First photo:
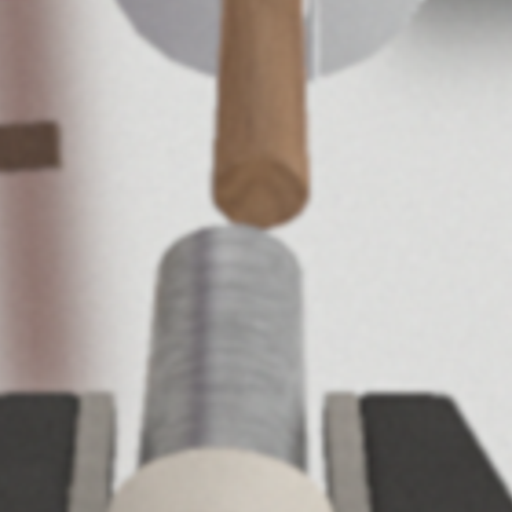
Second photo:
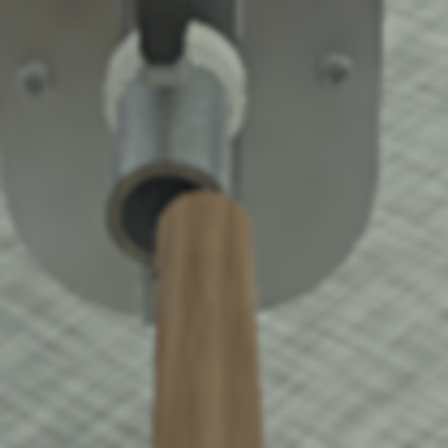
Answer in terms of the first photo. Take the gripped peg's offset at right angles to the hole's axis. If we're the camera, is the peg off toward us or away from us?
toward us

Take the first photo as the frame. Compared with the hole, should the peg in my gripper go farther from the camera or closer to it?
It should go farther from the camera.

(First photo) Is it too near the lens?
Yes

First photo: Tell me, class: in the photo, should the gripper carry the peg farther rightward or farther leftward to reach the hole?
It should carry it farther leftward.

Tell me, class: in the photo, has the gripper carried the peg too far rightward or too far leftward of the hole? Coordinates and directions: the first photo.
It has carried it too far rightward.

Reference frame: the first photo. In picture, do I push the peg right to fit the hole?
No
